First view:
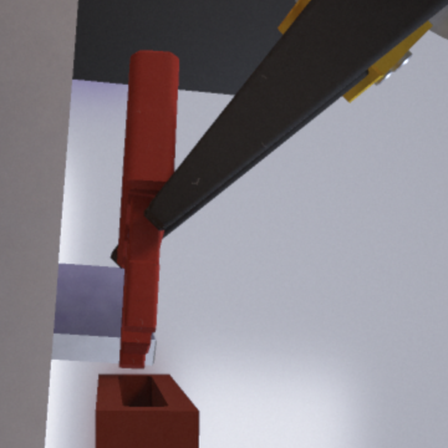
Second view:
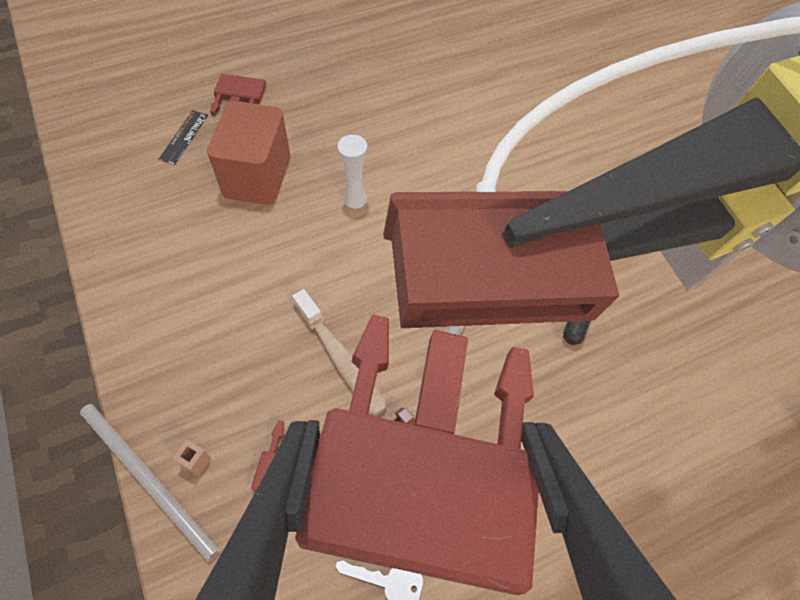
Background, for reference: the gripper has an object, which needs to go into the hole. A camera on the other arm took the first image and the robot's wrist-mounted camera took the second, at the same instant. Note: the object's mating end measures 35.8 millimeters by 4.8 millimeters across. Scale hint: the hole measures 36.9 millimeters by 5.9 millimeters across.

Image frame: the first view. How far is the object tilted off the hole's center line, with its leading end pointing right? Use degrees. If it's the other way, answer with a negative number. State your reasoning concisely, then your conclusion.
Leading end at x=135, y=350
30 mm back along its center line: x=144, y=184
If it were straight, that would be at x=136, y=169
The difference has a component of 7.9 px right
At about 5.85 px/mm, that's 7.9 / 5.85 = 1.4 mm
Its tail end leans asin(1.4 / 30) = 3° that way, so its leading end points left
So: -3
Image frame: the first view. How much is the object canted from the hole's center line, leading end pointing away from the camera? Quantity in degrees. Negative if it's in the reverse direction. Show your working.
If it were straight, the object would be seen about 86° from end-on
It's seen about 103° from end-on
Its tail end leans 103 - 86 = 17° away from the camera, so its leading end points towards the camera
So: -17
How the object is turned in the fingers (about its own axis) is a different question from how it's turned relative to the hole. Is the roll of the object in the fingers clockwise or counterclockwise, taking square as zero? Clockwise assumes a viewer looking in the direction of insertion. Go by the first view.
Clockwise
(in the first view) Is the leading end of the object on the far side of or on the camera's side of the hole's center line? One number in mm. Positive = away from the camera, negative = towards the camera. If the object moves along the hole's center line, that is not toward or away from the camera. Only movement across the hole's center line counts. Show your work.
The first view: leading end at x=135, y=350, hole at x=139, y=388
The second view: leading end at x=448, y=337, hole at x=508, y=312
Let g be the gap along the axis, d the offset away from the first view's camera, and s the offset to the right in the first view
s ≈ -0.7 mm
In the first view it looks 6.4 mm out along the axis: 0.99 g + 0.12 d = 6.4
In the second view it looks -12.5 mm across the axis (right is positive): -0.92 d + 0.39 s = -12.5
Solving: g = 4.9 mm, d = 13.3 mm
So: 13.3
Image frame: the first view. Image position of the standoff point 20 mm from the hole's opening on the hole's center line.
x=140, y=255
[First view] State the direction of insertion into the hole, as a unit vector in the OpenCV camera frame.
[0.00, 1.00, 0.05]
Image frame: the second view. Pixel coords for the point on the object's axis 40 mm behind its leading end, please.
x=415, y=545
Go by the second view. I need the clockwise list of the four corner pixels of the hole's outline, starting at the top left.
x=423, y=310, x=597, y=303, x=586, y=315, x=418, y=321
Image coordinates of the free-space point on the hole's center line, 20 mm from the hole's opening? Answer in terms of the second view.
x=525, y=406
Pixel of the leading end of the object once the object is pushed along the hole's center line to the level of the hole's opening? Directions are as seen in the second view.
x=445, y=315
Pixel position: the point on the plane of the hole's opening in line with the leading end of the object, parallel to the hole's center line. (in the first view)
x=135, y=379
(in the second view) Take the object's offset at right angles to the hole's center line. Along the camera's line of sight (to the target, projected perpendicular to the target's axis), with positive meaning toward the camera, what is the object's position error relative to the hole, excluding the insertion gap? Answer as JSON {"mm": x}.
{"mm": 3.9}
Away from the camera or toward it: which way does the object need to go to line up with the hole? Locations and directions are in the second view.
away
